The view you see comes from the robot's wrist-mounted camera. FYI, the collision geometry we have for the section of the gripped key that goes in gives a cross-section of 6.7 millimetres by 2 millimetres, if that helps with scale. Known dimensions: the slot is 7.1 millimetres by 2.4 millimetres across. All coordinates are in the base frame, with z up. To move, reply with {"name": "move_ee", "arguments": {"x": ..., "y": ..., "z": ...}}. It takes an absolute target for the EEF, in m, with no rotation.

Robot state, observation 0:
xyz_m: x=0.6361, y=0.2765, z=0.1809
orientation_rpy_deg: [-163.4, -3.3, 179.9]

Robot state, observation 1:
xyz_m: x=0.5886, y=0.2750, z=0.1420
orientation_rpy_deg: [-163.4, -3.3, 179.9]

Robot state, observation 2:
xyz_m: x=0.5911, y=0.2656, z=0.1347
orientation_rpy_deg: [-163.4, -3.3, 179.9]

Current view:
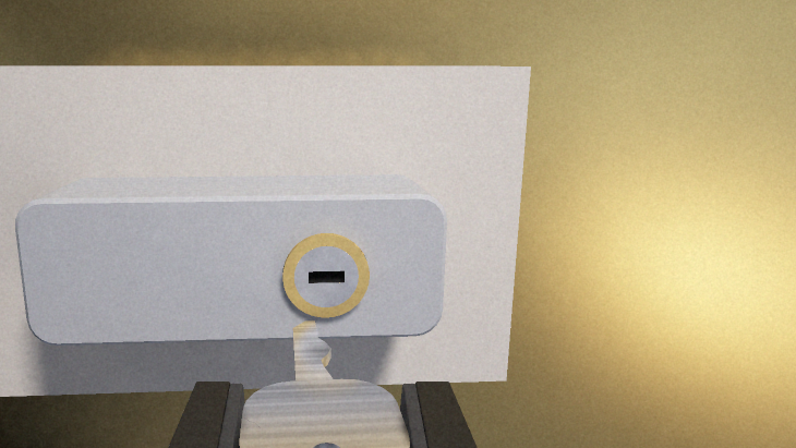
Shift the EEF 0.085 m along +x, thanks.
{"name": "move_ee", "arguments": {"x": 0.6761, "y": 0.2656, "z": 0.1347}}
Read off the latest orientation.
[-163.4, -3.3, 179.9]
